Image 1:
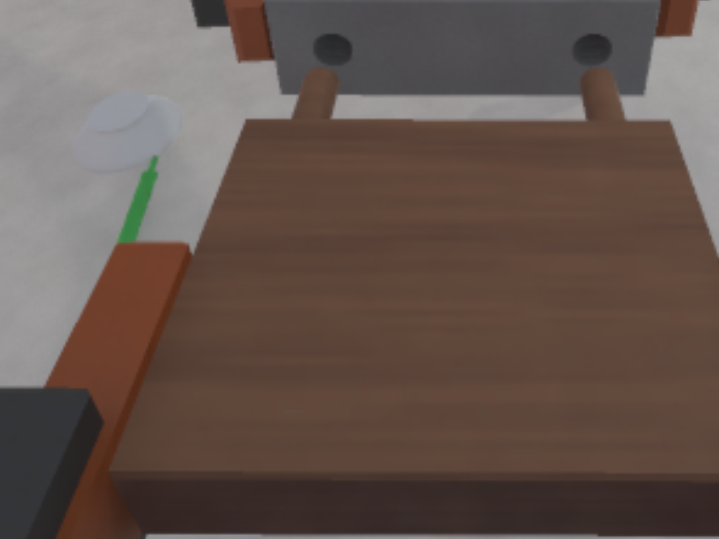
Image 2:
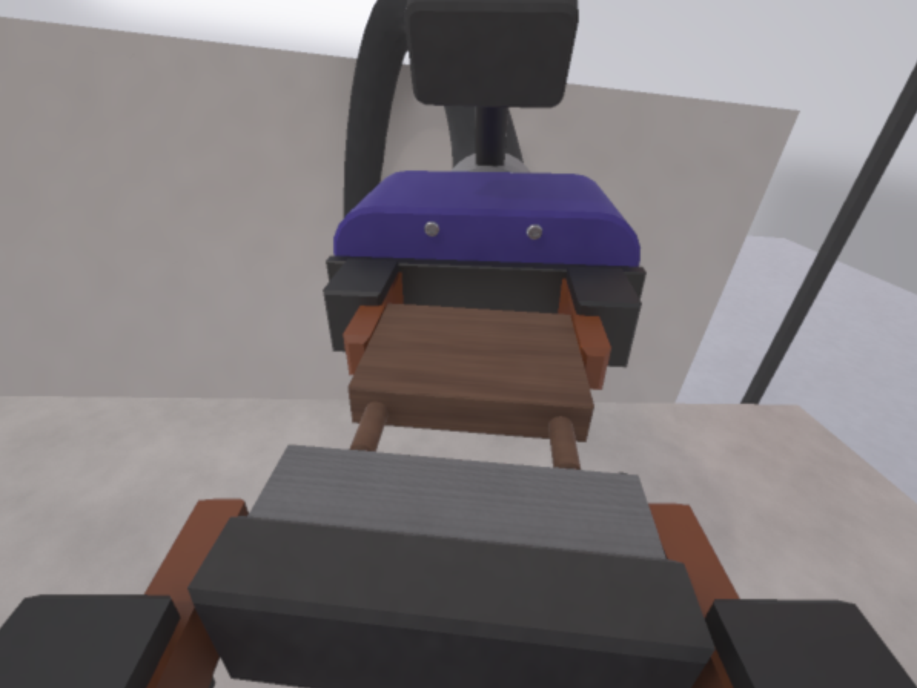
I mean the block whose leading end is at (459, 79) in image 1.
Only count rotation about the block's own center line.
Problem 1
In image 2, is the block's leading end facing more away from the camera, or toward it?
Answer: toward
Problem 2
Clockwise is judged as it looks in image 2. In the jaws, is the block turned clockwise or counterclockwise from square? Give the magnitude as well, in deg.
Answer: clockwise, 1 degree
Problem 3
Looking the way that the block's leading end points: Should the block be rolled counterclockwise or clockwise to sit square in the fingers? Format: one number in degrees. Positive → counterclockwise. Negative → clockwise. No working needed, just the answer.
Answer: -1
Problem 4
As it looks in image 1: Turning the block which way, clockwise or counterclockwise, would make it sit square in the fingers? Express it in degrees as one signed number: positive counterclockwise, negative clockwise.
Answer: -1
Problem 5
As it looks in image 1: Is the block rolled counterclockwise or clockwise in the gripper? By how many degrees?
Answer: counterclockwise, 1 degree
